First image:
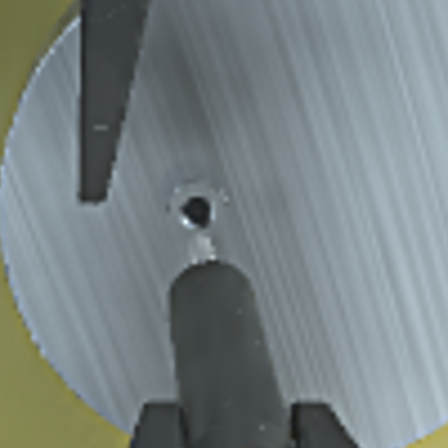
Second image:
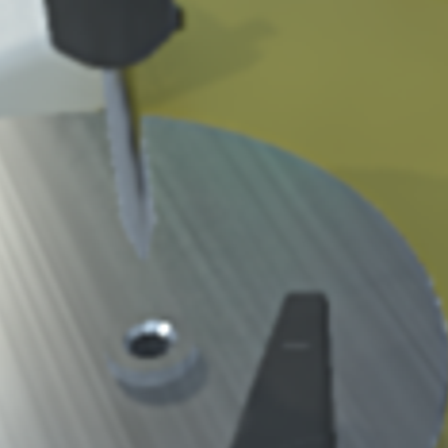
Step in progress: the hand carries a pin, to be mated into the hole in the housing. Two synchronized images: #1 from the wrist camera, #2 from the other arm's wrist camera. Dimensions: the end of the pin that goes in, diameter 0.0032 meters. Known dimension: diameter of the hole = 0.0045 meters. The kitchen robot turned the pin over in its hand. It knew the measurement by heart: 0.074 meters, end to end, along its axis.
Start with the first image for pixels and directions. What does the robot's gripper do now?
It's lined up and straight, so slide it straight in.
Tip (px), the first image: (198, 235)
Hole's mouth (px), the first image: (197, 212)
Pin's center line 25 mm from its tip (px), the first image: (210, 297)
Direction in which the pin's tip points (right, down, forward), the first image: [-0.04, -0.47, 0.88]
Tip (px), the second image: (143, 259)
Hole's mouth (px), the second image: (149, 340)
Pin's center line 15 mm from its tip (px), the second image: (126, 134)
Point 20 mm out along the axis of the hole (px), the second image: (130, 184)
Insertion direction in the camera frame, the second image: [0.02, 0.75, 0.66]
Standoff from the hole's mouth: 11 mm
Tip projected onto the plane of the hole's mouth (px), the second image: (153, 340)
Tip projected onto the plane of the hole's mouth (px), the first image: (195, 212)
